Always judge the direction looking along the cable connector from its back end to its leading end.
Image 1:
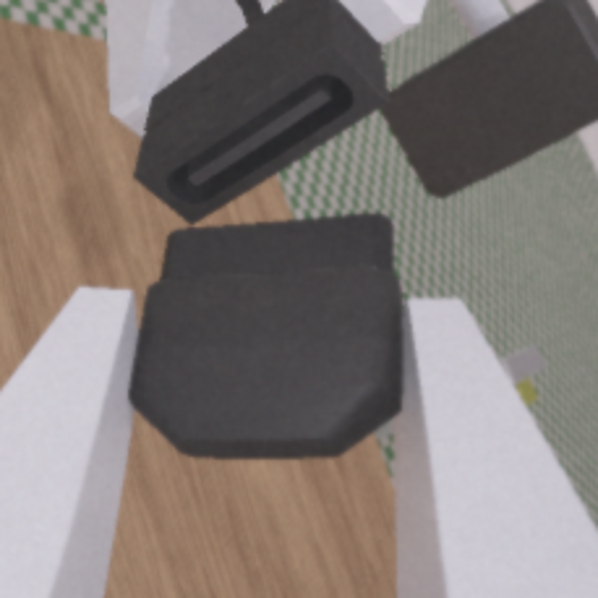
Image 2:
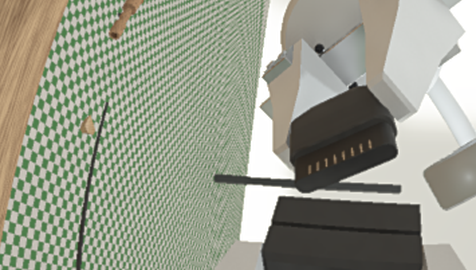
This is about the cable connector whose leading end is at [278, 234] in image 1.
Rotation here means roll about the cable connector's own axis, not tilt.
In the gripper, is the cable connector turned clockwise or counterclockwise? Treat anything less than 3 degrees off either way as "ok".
counterclockwise

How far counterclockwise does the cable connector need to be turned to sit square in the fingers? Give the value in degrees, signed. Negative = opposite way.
-15
